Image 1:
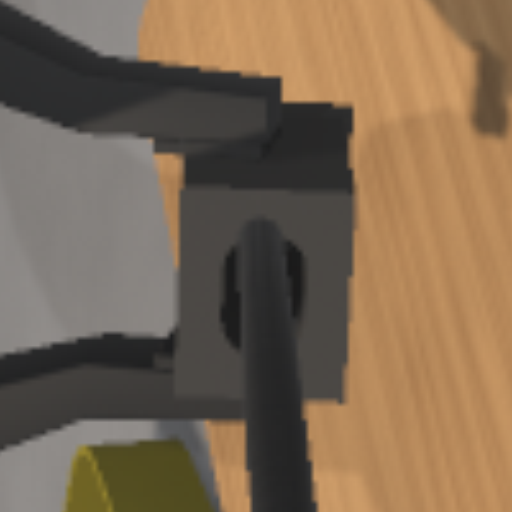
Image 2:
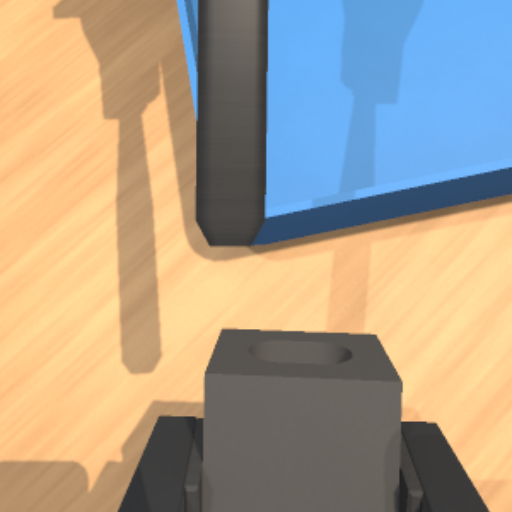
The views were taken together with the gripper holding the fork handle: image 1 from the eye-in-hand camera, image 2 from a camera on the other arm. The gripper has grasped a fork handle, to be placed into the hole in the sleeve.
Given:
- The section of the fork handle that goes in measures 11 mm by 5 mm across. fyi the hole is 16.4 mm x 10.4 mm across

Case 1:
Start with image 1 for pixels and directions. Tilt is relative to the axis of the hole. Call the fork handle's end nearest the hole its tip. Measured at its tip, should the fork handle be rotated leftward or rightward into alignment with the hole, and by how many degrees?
Rightward, 2°
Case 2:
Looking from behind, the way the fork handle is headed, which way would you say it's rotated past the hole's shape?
Counterclockwise.
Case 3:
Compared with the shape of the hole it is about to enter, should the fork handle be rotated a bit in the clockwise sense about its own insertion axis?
Yes
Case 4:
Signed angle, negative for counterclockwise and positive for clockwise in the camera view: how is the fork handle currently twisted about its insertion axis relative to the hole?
-10°
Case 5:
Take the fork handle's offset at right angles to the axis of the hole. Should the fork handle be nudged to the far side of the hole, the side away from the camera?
Yes
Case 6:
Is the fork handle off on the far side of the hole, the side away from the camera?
No
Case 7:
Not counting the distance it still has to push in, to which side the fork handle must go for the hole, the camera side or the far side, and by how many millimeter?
To the far side, 11.5 mm.
